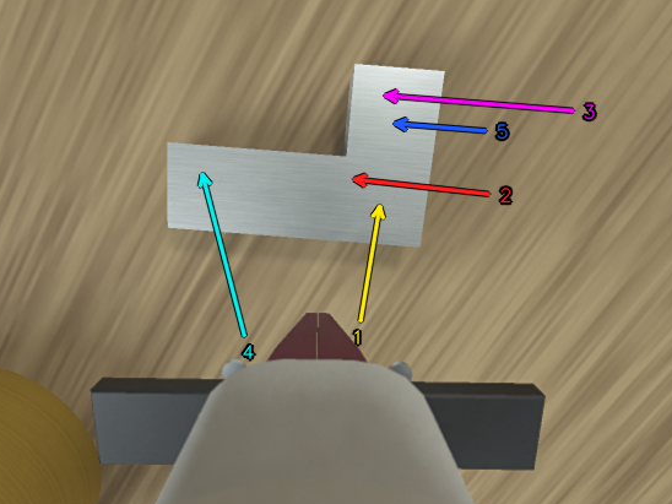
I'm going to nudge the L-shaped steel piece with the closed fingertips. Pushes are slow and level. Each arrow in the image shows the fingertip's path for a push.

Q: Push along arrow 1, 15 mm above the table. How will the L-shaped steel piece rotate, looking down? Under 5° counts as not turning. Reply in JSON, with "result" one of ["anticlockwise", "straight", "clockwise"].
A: {"result": "anticlockwise"}
